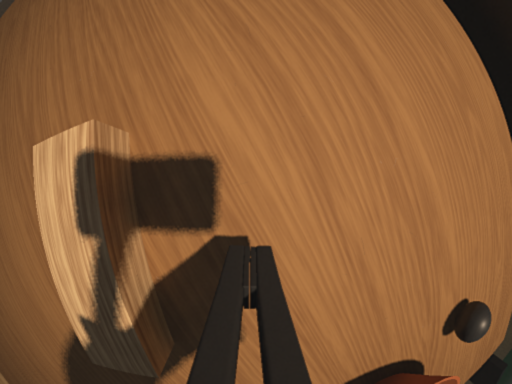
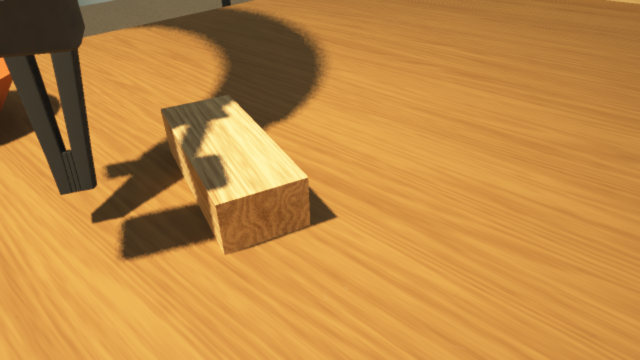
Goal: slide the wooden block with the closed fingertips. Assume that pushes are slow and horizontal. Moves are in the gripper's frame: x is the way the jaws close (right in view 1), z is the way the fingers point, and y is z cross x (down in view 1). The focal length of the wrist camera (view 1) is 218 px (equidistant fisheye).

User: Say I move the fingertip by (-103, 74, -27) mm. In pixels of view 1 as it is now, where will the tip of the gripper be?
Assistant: (99, 346)

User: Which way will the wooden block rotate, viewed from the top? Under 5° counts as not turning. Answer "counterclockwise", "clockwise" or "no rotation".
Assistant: clockwise

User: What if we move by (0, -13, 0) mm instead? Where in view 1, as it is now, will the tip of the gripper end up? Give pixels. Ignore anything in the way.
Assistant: (250, 233)
